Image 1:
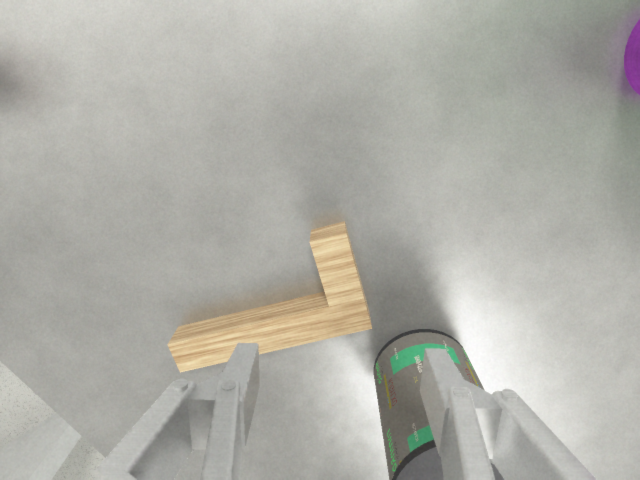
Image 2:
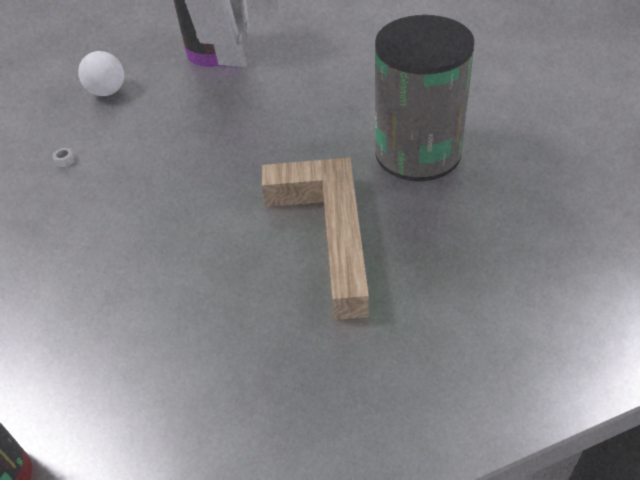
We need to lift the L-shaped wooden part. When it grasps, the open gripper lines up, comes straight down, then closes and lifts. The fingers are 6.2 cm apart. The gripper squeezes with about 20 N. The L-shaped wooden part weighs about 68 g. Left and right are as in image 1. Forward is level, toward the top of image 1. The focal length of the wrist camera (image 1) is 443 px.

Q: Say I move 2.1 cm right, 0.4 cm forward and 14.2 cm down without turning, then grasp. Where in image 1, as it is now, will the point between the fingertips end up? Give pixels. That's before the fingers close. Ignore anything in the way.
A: (366, 234)

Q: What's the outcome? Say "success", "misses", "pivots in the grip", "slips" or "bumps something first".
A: bumps something first

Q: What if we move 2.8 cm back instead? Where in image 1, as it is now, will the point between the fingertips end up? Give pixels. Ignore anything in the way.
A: (339, 426)

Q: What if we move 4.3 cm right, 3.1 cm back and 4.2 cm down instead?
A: (424, 369)

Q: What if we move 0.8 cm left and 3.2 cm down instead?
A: (321, 324)

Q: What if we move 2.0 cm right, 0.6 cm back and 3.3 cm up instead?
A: (405, 447)

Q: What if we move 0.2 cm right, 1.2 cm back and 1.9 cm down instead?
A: (344, 363)

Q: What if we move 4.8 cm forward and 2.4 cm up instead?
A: (345, 282)

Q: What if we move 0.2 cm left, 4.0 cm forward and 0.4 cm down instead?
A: (337, 265)

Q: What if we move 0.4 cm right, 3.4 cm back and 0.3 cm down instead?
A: (348, 434)
